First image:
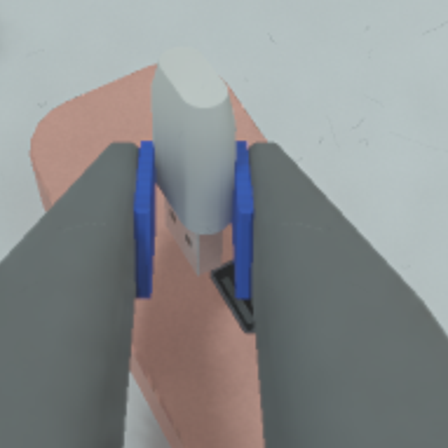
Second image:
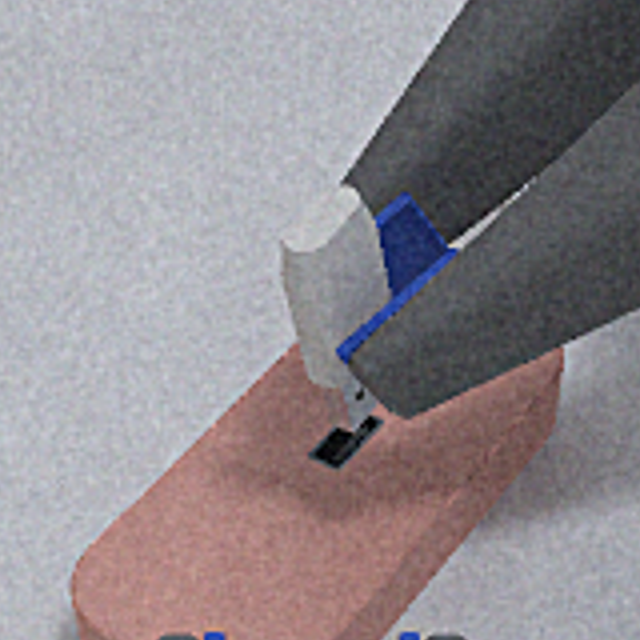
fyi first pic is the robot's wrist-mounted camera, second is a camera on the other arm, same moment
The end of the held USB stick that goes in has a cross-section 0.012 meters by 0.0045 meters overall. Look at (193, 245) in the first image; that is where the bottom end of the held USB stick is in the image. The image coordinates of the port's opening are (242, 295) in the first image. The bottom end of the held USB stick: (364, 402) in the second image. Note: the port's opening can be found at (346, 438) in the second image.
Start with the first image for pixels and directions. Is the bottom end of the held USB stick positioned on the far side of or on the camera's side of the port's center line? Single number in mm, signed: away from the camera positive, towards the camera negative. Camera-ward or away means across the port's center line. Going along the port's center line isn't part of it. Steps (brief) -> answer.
The first image: lower end at (193, 245), port at (242, 295)
The second image: lower end at (364, 402), port at (346, 438)
Let g be the gap along the axis, d the offset away from the first image's camera, and s the offset to the right in the first image
s ≈ -8.4 mm
In the first image it looks 7.6 mm out along the axis: 0.43 g + 0.9 d + 0.05 s = 7.6
In the second image it looks 5.5 mm out along the axis: 0.69 g - 0.32 d + 0.65 s = 5.5
Solving: g = 16.4 mm, d = 1.1 mm
=> 1.1

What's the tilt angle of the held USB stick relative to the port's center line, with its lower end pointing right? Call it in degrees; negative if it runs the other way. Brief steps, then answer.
Lower end at (193, 245)
30 mm back along its center line: (192, 114)
If it were straight, that would be at (190, 143)
The difference has a component of 1.9 px right
At about 7.08 px/mm, that's 1.9 / 7.08 = 0.3 mm
Its top leans asin(0.3 / 30) = 1° that way, so its lower end points left
=> -1

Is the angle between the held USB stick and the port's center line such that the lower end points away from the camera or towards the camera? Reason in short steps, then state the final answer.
Lower end at (193, 245)
30 mm back along its center line: (192, 114)
If it were straight, that would be at (190, 143)
The difference has a component of 31.1 px away from the camera
At about 5.86 px/mm, that's 31.1 / 5.86 = 5.3 mm
Its top leans asin(5.3 / 30) = 10° that way, so its lower end points towards the camera
=> towards

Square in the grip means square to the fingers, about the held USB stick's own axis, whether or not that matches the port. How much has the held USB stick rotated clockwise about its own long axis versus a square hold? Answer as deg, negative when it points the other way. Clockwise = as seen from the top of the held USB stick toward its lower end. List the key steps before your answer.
Across its lower end, its midline runs from (180, 250) to (205, 240)
Square in the fingers, that would run from (179, 245) to (206, 245)
So it's rolled about 27° counterclockwise
=> -27

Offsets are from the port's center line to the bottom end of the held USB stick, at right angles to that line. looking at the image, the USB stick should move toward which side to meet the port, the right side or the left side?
the right side

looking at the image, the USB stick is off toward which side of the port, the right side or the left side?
the left side

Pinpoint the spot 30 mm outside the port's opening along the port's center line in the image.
(247, 209)

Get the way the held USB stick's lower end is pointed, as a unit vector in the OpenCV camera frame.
[0.00, 0.70, 0.71]

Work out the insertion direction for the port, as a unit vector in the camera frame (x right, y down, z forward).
[0.01, 0.57, 0.82]

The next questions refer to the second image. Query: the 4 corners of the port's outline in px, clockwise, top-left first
(354, 409), (380, 422), (337, 468), (311, 455)

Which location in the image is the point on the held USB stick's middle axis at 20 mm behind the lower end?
(342, 310)

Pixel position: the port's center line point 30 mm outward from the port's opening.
(346, 297)

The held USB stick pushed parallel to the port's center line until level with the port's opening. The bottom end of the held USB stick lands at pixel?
(363, 474)

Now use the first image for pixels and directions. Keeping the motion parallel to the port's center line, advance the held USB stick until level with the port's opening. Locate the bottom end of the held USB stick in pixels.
(194, 289)

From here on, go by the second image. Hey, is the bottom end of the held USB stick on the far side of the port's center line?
no

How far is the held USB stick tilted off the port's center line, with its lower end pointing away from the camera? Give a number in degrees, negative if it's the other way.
4
